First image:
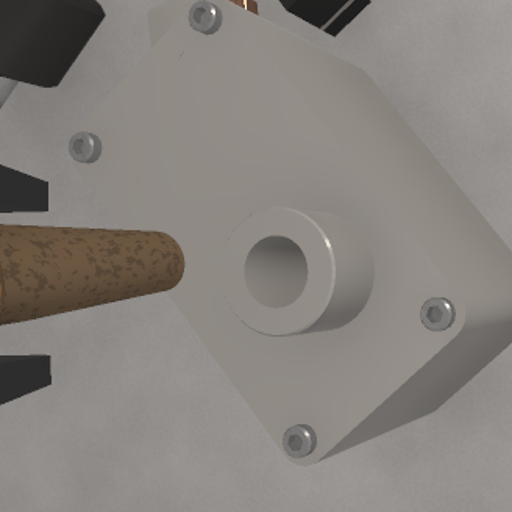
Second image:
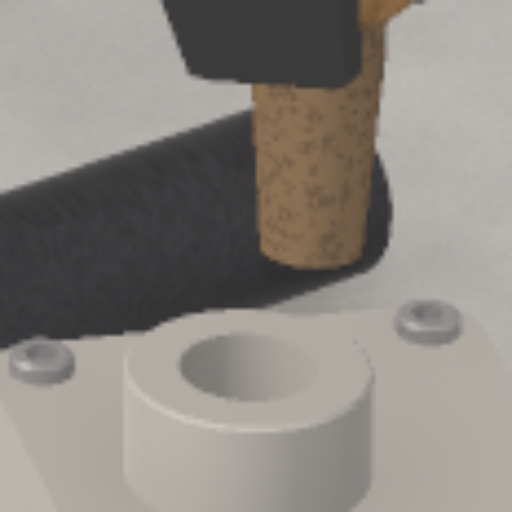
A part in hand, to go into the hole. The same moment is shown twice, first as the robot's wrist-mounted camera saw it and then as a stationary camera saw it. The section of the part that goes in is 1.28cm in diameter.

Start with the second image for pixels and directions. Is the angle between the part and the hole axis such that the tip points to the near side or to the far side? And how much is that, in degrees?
6° to the near side
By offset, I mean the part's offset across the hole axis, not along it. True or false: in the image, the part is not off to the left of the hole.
True
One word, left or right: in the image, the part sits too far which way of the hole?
right
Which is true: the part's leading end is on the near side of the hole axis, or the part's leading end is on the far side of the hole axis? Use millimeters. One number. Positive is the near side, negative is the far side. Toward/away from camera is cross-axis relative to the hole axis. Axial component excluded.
4.5
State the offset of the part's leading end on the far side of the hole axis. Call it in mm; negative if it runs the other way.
-4.5
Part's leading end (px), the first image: [158, 261]
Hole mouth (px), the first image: [275, 271]
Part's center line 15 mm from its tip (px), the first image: [51, 270]
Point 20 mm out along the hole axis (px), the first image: [170, 271]
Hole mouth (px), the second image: [248, 367]
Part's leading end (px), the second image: [311, 248]
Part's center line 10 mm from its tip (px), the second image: [314, 152]
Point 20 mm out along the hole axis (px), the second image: [250, 186]
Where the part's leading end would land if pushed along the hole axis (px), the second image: [308, 392]
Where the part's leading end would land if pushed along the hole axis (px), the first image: [242, 262]
